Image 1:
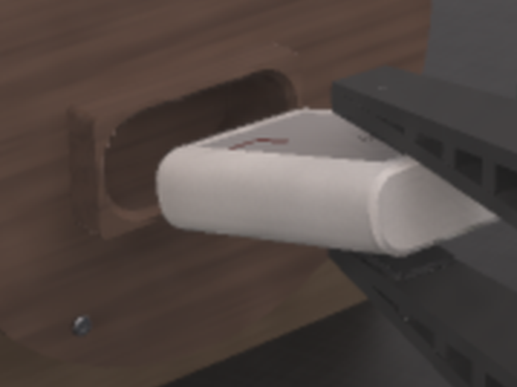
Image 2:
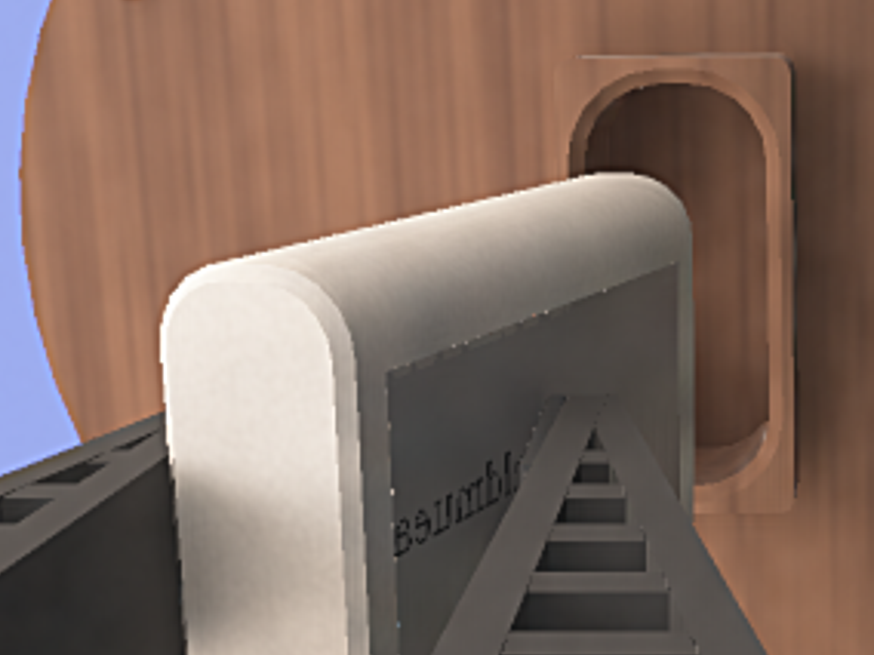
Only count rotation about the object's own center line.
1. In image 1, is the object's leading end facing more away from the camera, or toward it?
away

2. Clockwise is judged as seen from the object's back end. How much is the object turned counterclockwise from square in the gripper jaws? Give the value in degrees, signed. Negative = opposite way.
0

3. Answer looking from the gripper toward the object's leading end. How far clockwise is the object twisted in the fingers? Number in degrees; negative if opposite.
0
